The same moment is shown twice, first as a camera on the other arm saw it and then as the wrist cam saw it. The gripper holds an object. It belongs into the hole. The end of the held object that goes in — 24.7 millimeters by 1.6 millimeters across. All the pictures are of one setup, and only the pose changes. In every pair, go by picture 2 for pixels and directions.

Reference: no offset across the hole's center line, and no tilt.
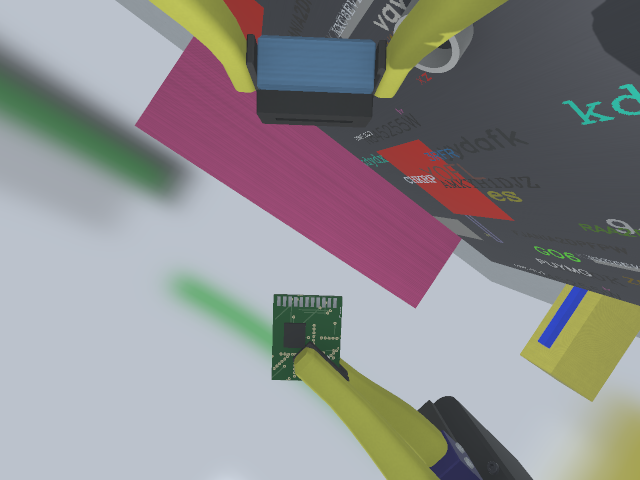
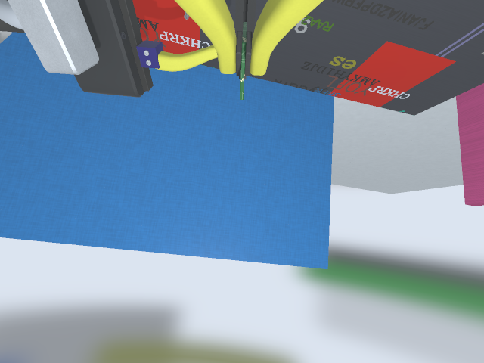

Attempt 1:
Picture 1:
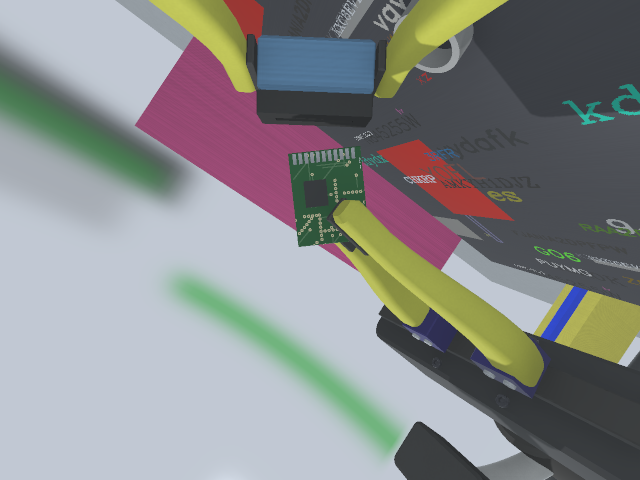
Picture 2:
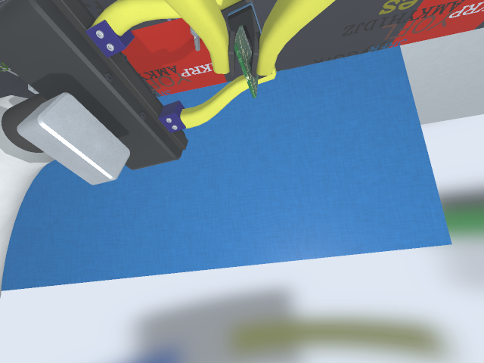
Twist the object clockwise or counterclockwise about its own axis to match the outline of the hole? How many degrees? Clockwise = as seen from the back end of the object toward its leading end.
0.1° clockwise
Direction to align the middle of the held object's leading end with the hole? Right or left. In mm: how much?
1.2 mm right
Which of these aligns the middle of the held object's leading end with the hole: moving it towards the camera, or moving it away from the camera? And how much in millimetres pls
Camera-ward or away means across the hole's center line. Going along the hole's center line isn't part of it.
3.5 mm away
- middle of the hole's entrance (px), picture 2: (251, 49)
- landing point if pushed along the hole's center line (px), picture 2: (249, 43)

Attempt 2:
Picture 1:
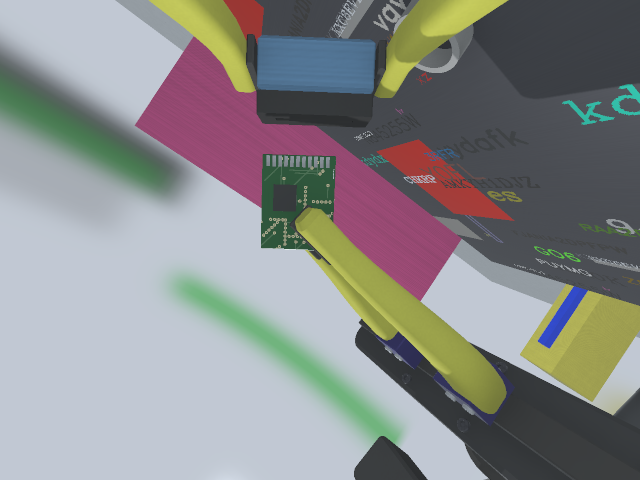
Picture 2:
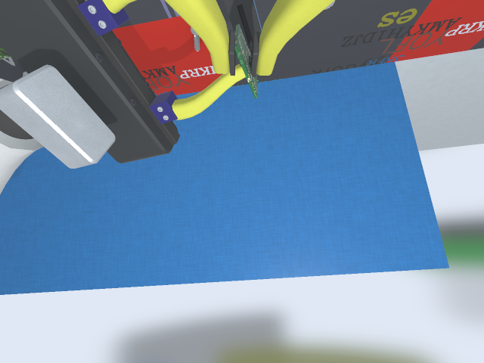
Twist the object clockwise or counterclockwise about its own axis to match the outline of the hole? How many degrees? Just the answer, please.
3.0° clockwise
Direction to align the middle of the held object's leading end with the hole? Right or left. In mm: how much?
0.2 mm right
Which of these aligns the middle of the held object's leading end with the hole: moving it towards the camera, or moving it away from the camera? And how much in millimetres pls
5.0 mm towards
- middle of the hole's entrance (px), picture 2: (247, 31)
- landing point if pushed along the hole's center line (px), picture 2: (247, 41)

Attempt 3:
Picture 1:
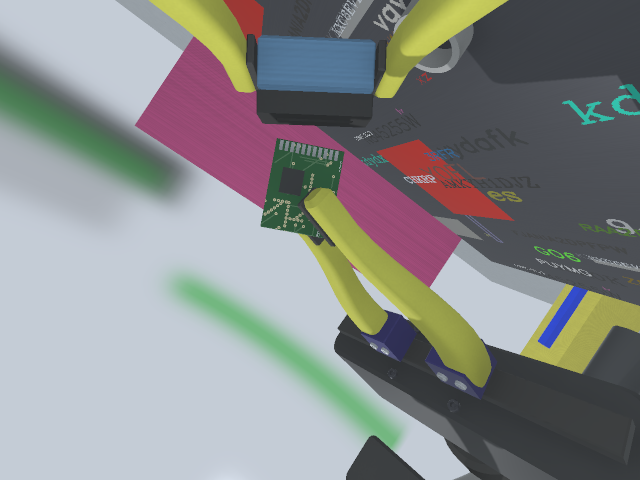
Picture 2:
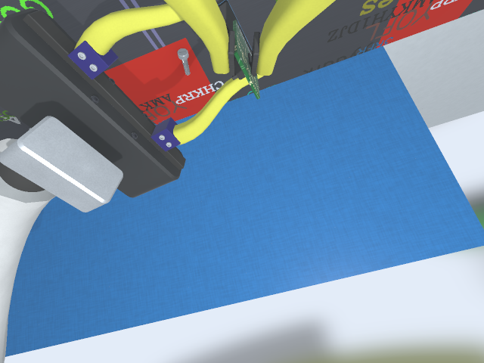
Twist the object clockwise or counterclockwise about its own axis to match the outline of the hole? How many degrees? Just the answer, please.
2.7° counterclockwise
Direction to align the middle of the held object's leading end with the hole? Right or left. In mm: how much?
5.4 mm left
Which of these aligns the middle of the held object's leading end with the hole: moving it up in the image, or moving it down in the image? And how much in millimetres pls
2.1 mm down
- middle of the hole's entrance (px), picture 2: (234, 44)
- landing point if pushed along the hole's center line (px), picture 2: (244, 40)
